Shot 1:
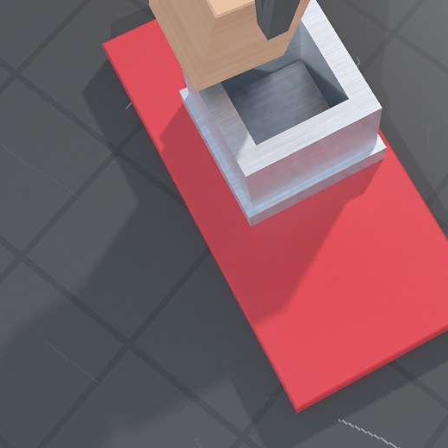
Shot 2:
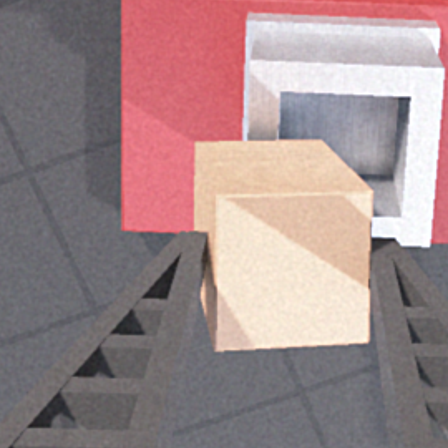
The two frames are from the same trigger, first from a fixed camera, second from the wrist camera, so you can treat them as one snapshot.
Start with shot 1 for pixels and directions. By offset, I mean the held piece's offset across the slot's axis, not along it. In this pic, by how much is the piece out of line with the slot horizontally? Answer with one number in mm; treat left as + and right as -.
+13.1 mm

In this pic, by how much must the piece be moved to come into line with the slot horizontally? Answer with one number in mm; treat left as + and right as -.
-13.1 mm

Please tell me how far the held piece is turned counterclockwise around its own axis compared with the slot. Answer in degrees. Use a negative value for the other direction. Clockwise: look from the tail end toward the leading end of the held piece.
0

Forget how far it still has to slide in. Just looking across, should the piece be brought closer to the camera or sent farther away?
closer

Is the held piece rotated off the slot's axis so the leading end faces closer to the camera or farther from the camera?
farther

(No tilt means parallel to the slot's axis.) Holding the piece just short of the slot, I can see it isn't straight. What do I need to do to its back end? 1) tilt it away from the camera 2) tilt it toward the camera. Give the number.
1

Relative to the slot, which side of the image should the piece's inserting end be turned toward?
Right

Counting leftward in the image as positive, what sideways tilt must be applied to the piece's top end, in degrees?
12°
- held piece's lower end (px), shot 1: [216, 30]
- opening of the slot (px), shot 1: [278, 79]
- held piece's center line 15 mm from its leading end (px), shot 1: [224, 3]
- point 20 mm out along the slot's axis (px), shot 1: [274, 40]
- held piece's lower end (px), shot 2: [257, 202]
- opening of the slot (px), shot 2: [342, 155]
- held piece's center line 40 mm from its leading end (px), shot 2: [292, 267]
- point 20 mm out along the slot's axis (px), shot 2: [346, 196]
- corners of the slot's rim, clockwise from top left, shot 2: [279, 91], [411, 96], [402, 218], [274, 213]
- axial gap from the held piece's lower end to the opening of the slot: 5.7 mm
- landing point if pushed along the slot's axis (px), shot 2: [258, 190]
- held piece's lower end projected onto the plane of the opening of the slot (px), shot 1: [219, 42]
